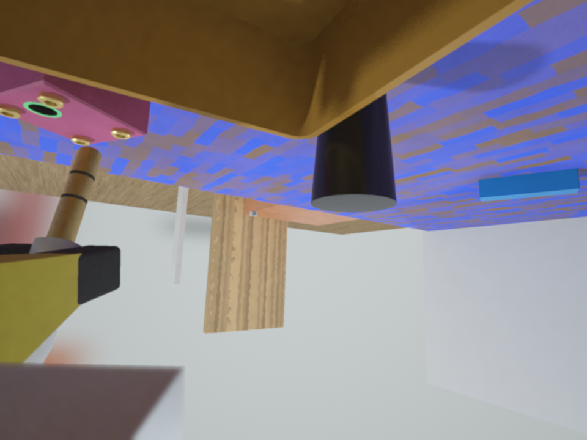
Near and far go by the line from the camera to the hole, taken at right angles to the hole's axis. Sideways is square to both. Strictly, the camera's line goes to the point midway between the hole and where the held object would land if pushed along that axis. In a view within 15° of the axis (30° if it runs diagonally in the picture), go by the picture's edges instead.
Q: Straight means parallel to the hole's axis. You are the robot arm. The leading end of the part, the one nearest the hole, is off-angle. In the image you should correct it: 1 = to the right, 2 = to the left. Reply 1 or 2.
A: 2
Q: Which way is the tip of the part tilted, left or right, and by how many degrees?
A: Right, 8 degrees
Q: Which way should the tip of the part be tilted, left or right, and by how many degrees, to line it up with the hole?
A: Left, 8 degrees
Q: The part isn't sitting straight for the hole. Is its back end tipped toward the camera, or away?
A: Toward
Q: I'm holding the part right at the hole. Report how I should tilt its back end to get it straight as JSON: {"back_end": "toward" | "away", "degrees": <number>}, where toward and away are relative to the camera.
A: {"back_end": "away", "degrees": 12}
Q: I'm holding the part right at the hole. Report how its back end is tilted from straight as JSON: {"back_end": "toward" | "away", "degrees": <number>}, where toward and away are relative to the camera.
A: {"back_end": "toward", "degrees": 12}
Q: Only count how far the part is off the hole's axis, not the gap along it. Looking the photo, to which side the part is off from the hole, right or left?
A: Right
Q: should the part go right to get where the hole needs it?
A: no
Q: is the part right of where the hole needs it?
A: yes
